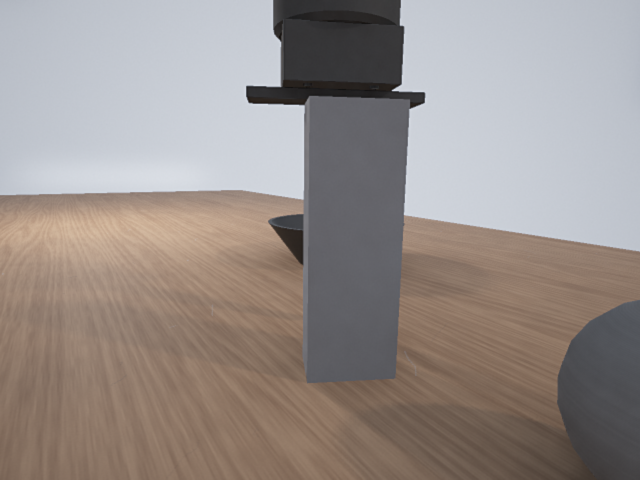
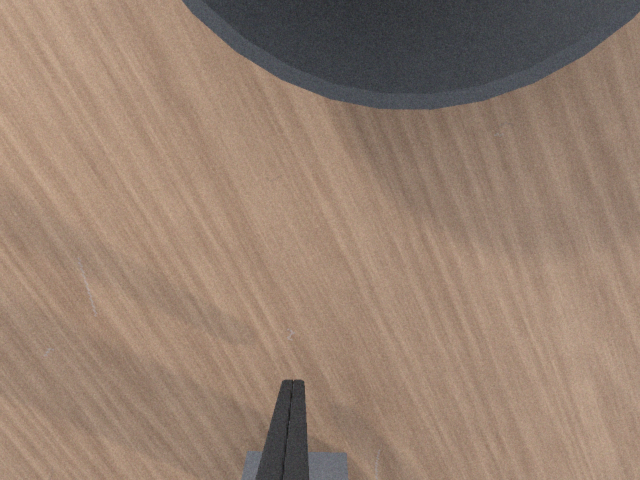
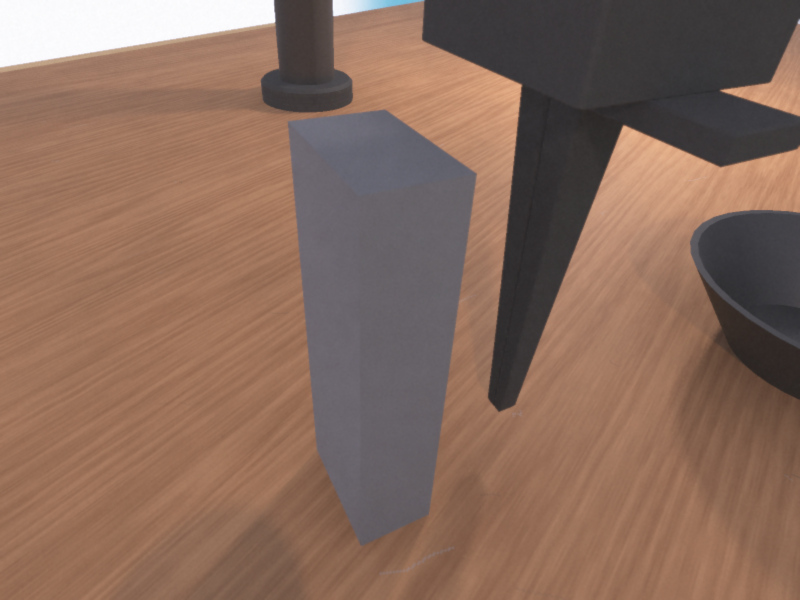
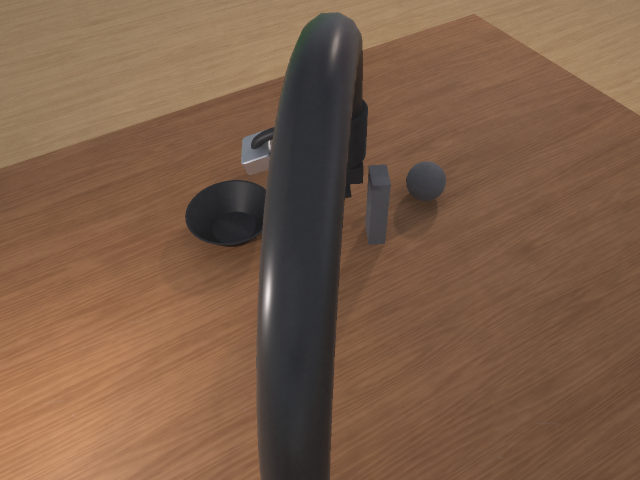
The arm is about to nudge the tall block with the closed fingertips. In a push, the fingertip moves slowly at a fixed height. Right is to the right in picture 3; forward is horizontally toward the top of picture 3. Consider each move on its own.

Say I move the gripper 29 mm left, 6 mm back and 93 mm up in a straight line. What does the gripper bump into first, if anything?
Nothing

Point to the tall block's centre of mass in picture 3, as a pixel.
(371, 355)

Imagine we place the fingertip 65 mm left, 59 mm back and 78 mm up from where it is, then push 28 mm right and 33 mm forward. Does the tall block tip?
Yes.

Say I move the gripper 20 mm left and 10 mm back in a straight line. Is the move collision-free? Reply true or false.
true

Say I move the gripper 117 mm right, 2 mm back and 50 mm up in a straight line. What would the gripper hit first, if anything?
Nothing
